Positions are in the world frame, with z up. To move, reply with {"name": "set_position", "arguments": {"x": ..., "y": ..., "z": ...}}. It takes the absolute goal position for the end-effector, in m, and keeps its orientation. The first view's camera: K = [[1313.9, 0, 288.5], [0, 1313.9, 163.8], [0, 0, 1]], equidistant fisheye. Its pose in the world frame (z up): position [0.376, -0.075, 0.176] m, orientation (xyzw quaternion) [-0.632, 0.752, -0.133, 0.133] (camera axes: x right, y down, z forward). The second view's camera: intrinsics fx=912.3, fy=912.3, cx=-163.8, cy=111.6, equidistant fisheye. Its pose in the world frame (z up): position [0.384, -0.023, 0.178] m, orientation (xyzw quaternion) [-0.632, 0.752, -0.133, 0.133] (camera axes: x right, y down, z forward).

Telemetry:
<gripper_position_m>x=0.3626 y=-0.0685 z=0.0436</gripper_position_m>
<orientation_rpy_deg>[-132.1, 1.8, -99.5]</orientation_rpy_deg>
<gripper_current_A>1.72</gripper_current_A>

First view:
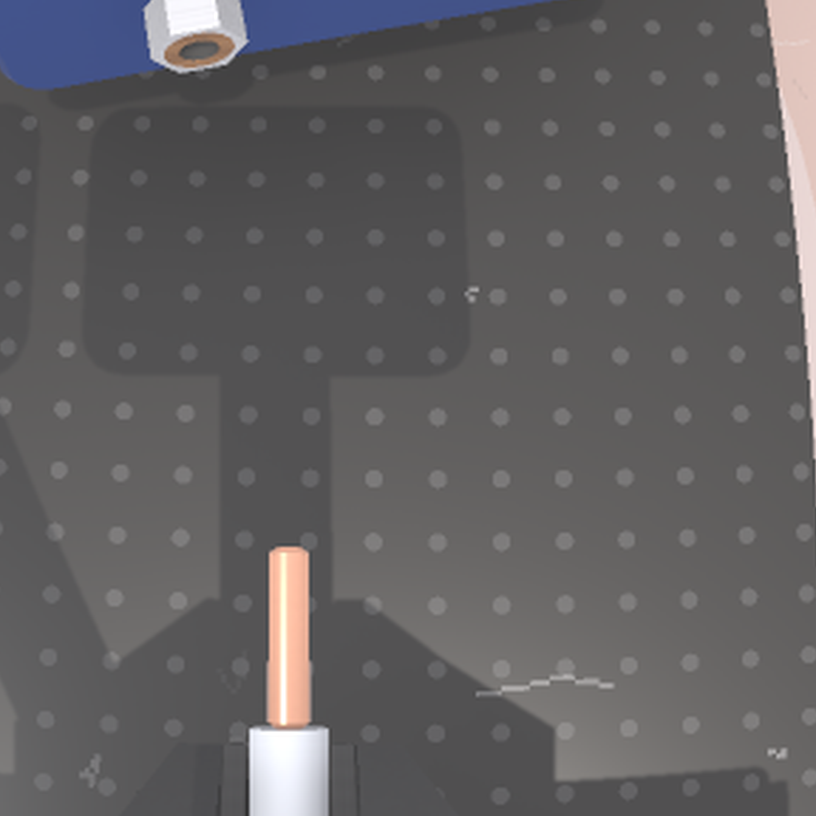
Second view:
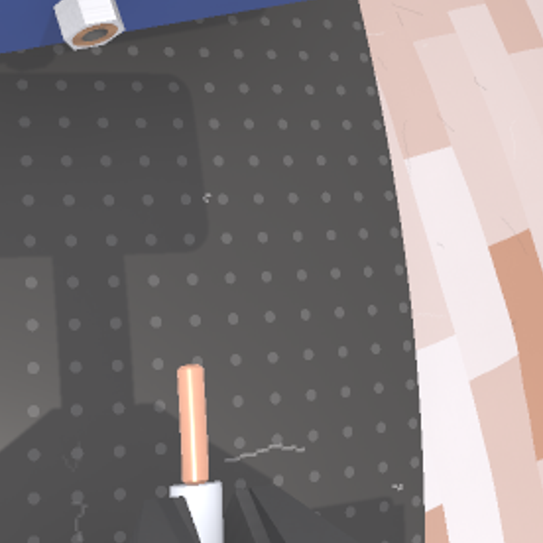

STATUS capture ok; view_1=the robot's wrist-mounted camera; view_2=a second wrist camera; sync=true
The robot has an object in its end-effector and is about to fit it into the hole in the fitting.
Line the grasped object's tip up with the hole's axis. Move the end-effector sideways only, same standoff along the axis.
{"name": "set_position", "arguments": {"x": 0.3626, "y": -0.0685, "z": 0.0433}}
